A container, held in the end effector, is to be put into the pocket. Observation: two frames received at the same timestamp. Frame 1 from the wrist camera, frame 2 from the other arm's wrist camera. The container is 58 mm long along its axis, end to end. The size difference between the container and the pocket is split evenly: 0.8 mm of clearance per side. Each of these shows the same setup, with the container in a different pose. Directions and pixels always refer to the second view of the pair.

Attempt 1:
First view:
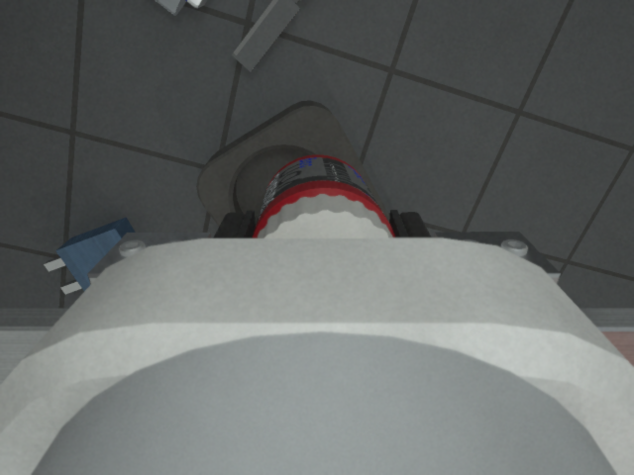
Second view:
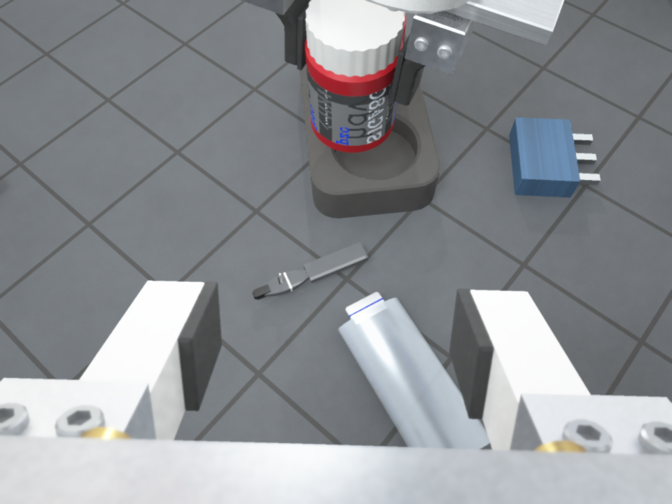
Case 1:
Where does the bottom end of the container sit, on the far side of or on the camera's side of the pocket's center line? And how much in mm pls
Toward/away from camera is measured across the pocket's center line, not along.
Far side, 3 mm
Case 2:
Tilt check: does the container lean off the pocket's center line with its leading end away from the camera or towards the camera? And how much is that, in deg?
Away, 2°
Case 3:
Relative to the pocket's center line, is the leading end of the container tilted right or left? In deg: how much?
Left, 1°
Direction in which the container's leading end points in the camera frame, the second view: [0.01, 0.45, 0.89]

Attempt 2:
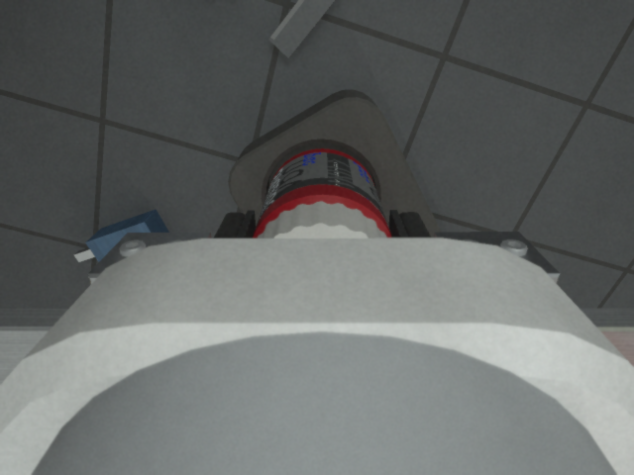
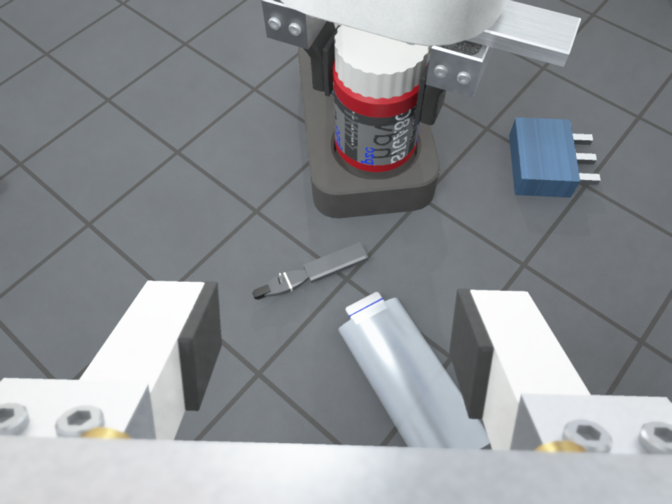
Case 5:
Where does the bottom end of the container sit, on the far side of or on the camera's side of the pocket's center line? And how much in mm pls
0 mm
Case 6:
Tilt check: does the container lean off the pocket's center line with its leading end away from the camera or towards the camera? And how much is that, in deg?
0°
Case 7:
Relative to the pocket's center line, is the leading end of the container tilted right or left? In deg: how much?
0°
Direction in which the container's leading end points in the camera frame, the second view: [0.02, 0.48, 0.88]

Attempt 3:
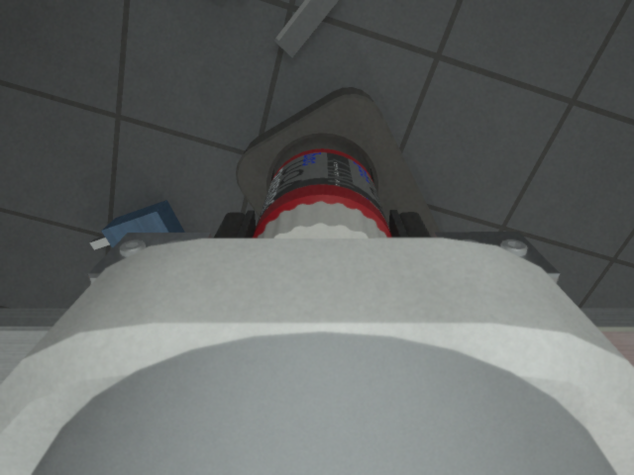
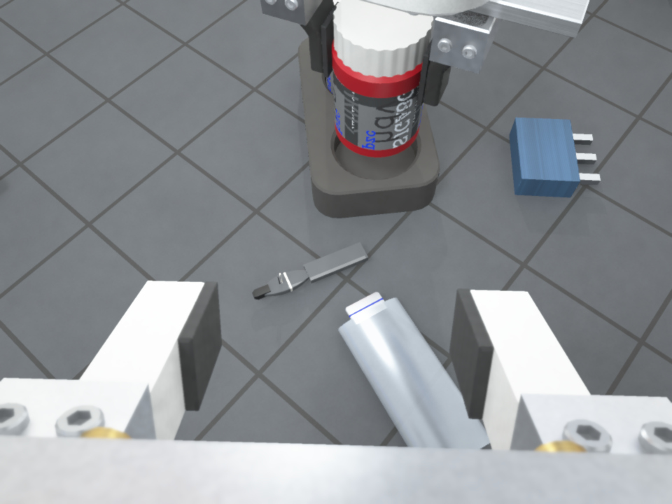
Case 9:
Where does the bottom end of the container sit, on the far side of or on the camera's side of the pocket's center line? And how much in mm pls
0 mm
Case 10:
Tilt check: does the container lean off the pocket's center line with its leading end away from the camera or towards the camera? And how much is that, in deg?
0°
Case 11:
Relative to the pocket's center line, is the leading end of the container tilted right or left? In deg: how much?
0°
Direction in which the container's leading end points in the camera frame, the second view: [0.02, 0.49, 0.87]

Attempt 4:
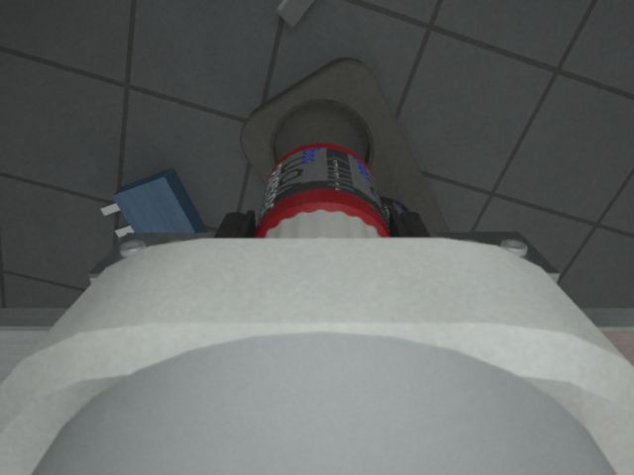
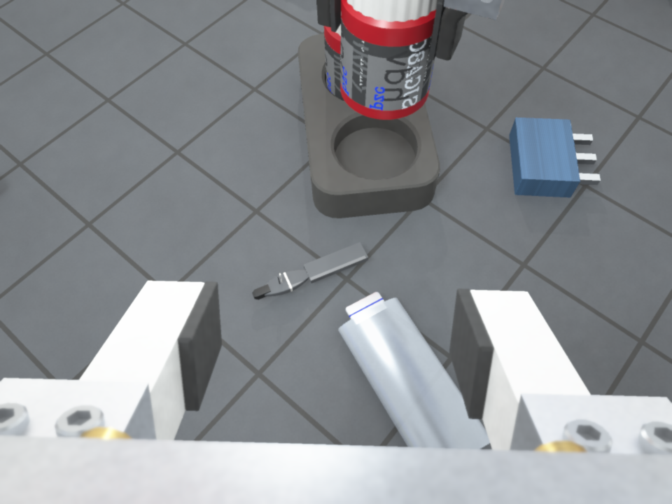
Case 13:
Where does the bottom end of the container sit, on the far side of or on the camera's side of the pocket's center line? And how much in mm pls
Far side, 6 mm
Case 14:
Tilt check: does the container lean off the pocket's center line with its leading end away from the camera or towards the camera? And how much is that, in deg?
Towards, 4°
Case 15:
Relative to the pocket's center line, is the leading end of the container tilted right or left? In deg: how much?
Left, 1°
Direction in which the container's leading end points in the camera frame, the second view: [0.00, 0.54, 0.84]

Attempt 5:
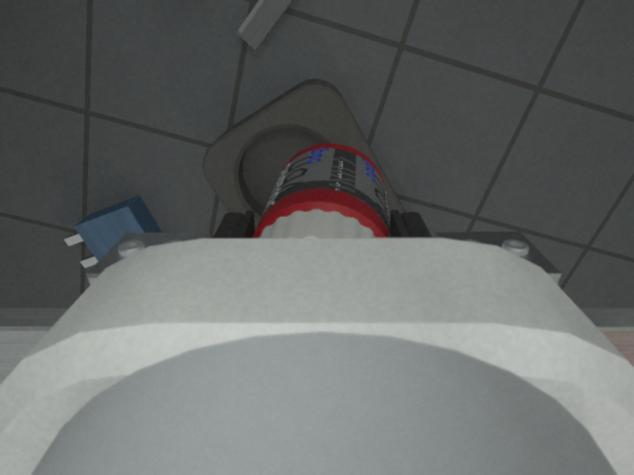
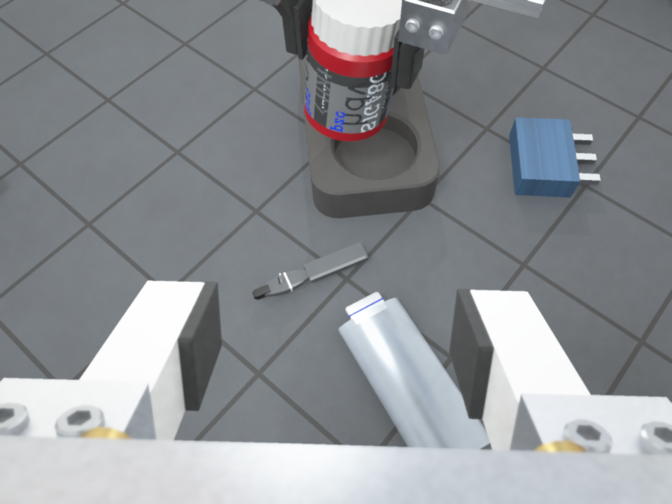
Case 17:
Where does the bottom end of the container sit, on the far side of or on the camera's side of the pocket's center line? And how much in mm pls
Far side, 6 mm
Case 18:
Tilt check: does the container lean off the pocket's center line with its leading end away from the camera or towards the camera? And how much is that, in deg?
Towards, 2°
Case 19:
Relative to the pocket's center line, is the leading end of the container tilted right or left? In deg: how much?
Left, 6°
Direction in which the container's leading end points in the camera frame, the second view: [-0.09, 0.52, 0.85]

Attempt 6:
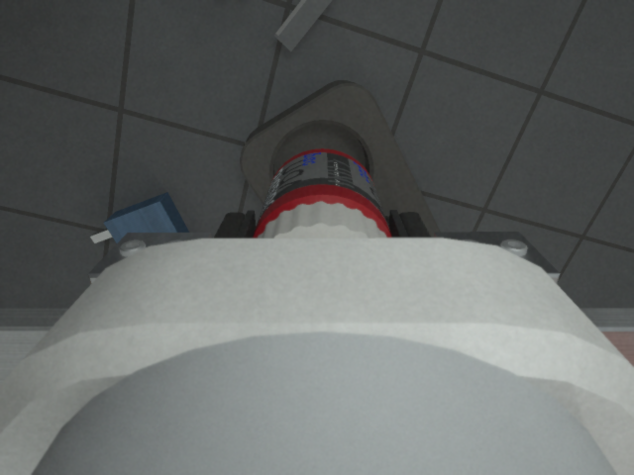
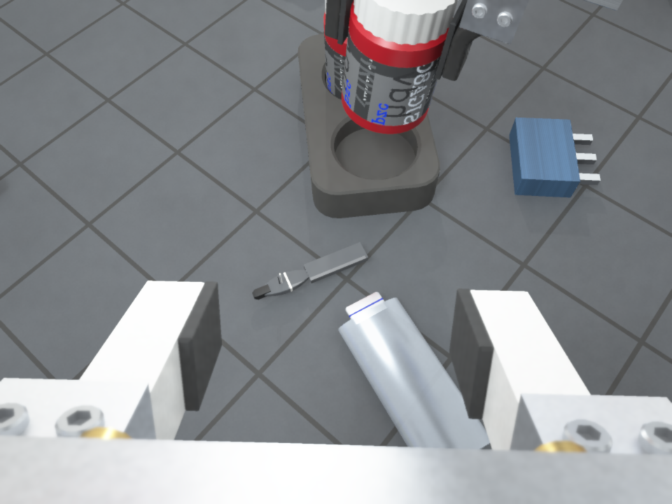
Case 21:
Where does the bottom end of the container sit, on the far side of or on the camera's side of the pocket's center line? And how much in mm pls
Far side, 2 mm
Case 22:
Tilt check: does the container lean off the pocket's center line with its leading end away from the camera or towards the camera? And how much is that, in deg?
Towards, 1°
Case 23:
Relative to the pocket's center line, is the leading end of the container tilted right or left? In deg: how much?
Left, 5°
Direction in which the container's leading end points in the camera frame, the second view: [-0.07, 0.49, 0.87]
